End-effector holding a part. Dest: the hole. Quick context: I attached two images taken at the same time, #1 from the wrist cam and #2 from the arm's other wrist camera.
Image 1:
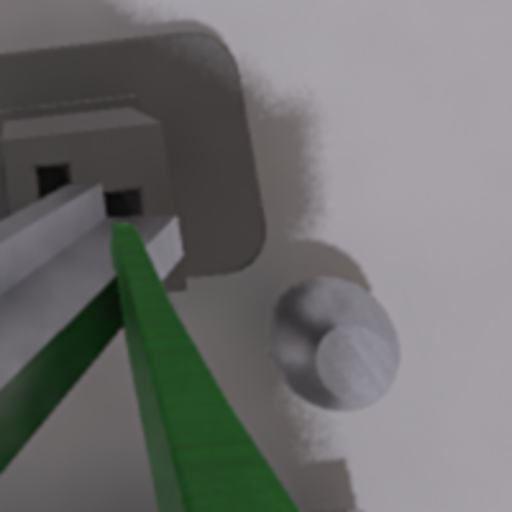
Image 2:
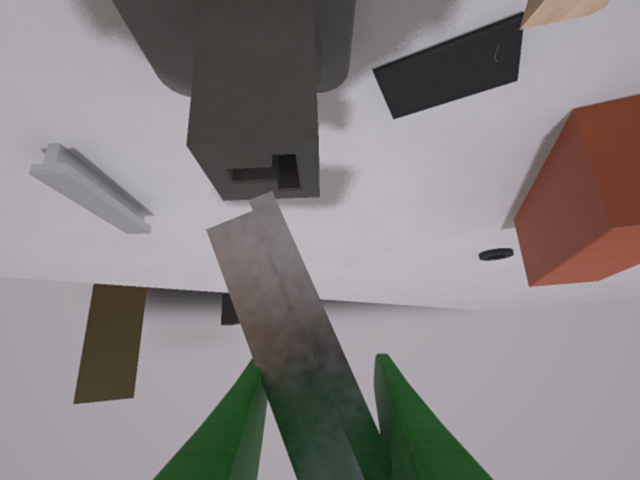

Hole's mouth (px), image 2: [263, 175]
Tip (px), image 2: [243, 219]
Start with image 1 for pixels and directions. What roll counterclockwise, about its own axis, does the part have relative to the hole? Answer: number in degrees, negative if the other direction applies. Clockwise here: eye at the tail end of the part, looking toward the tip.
0
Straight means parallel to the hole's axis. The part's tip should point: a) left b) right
a
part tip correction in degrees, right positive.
-22
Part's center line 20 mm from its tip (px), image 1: [85, 272]
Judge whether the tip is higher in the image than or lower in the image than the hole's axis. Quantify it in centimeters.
0.11 cm lower
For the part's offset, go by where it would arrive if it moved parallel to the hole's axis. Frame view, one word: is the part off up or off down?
down
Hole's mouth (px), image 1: [92, 213]
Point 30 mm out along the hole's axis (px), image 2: [261, 306]
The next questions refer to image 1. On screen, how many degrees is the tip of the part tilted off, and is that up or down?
2°, up
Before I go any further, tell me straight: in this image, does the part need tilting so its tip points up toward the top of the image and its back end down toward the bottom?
No
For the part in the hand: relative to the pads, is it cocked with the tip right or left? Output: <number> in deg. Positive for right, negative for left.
24
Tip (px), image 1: [126, 236]
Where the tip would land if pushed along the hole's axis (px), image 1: [117, 221]
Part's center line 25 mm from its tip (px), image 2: [287, 328]
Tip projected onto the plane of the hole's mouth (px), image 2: [245, 172]
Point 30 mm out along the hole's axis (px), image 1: [112, 257]
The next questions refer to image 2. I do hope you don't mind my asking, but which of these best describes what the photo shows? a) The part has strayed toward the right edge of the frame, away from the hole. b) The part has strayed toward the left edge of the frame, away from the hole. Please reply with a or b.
b
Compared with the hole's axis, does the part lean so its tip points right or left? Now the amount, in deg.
22° left
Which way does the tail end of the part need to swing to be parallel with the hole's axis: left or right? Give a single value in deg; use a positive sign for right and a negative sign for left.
-22
